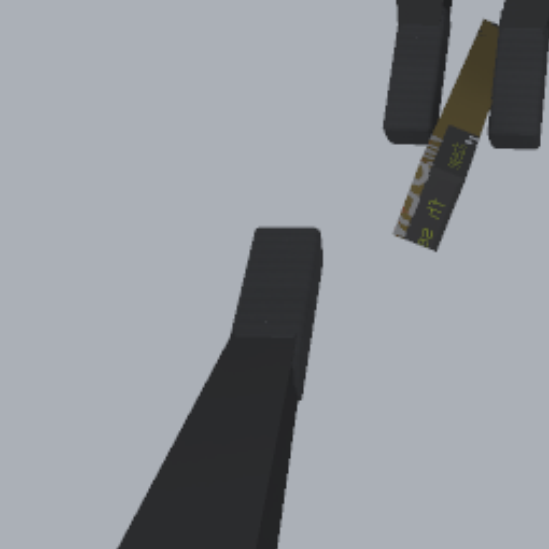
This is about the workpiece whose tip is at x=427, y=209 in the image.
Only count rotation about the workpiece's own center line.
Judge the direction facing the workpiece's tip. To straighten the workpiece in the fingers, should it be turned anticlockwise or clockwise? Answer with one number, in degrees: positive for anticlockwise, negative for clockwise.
21
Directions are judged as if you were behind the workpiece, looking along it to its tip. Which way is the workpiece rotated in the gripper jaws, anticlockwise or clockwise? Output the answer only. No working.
Anticlockwise
